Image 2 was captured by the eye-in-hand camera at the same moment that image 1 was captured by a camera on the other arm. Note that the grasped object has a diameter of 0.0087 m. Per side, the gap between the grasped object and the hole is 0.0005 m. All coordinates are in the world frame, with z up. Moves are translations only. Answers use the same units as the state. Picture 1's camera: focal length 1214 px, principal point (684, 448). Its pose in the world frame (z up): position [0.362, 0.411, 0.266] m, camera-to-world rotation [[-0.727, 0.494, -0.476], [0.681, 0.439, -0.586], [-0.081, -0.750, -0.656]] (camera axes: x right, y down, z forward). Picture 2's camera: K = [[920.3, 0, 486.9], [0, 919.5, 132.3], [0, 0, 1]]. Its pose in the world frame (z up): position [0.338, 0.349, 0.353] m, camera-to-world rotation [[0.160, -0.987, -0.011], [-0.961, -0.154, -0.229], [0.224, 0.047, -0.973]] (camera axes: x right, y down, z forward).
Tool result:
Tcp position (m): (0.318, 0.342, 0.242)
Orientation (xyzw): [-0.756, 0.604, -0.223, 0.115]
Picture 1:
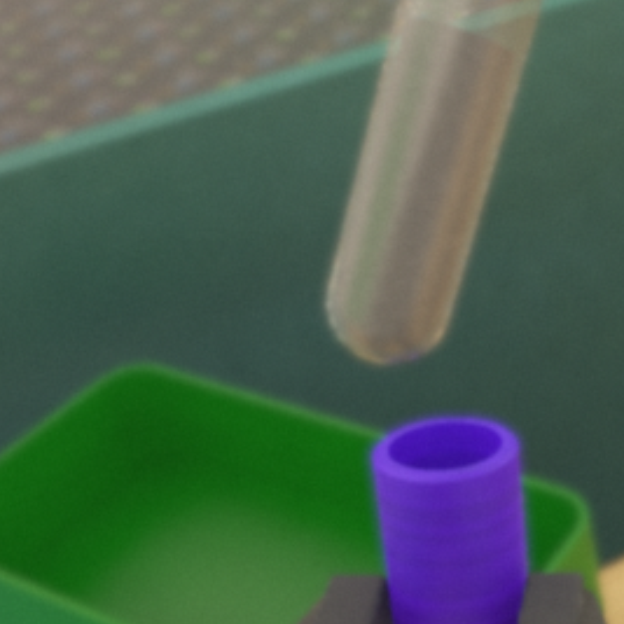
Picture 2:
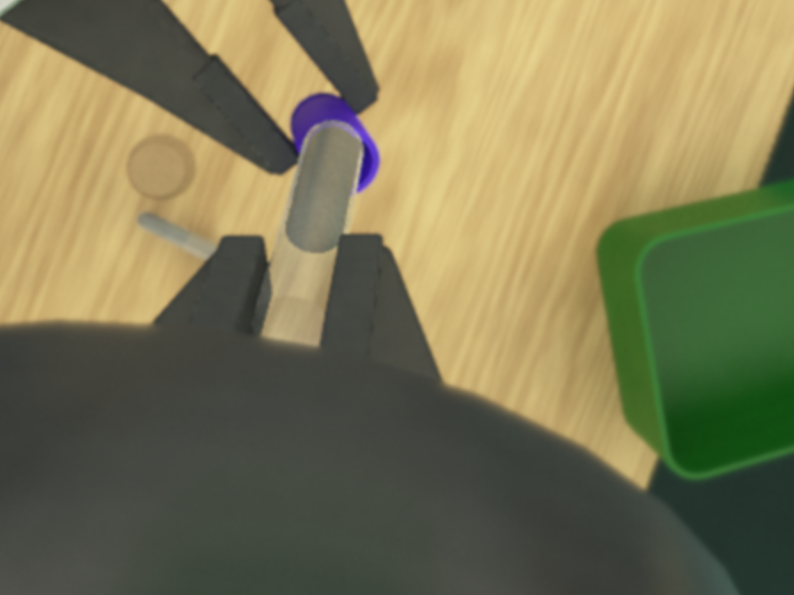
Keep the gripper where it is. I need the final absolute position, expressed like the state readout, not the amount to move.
(0.318, 0.342, 0.242)
